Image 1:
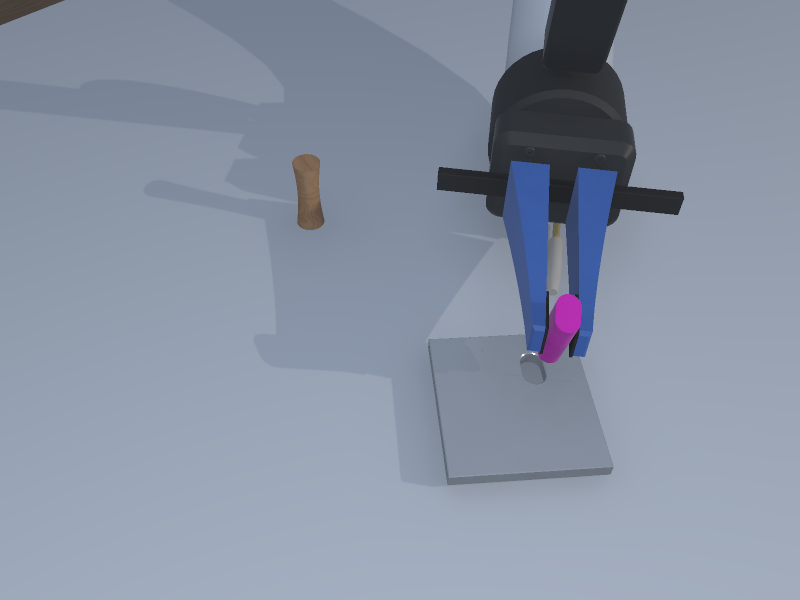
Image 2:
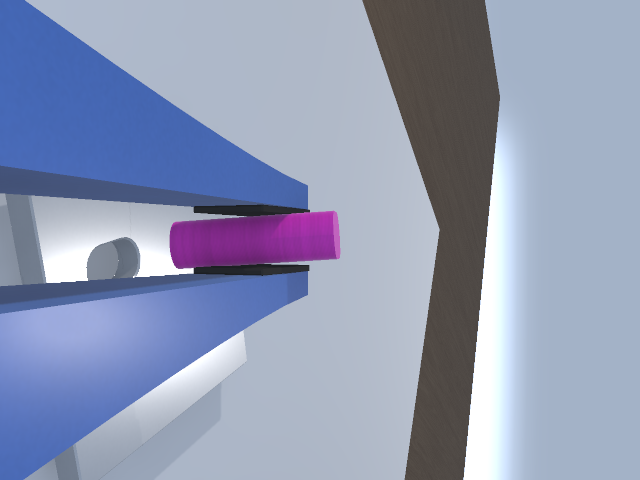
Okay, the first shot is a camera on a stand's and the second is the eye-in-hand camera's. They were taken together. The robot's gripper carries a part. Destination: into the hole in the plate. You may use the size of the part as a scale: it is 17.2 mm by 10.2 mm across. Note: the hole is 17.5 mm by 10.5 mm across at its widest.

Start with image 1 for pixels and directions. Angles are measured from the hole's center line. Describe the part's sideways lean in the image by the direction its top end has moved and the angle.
Right, 7°
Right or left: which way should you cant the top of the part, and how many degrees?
Left, 7 degrees
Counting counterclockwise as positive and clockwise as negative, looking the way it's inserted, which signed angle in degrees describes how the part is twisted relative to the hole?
-13°
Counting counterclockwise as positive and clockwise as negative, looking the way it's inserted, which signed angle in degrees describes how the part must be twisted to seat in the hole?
13°
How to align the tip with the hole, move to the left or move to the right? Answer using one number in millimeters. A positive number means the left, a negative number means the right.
4.6
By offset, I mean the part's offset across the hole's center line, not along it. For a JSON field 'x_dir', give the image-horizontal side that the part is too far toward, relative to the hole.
right
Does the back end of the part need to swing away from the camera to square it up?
Yes
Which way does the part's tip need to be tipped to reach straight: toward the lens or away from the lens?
Toward the lens, by 16°.
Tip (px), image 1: [549, 344]
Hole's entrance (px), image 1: [533, 368]
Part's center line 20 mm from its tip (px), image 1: [560, 327]
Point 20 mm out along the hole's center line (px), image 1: [539, 340]
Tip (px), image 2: [182, 245]
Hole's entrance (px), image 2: [115, 264]
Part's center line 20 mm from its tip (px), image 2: [271, 239]
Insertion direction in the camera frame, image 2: [-0.92, 0.00, 0.39]
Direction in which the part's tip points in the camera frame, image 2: [-0.99, 0.06, 0.10]
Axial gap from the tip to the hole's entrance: 18.3 mm
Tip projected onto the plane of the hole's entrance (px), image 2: [116, 245]
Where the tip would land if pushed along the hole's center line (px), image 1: [543, 370]
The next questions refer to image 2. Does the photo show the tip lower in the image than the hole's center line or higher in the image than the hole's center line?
Higher
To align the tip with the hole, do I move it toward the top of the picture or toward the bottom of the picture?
Down
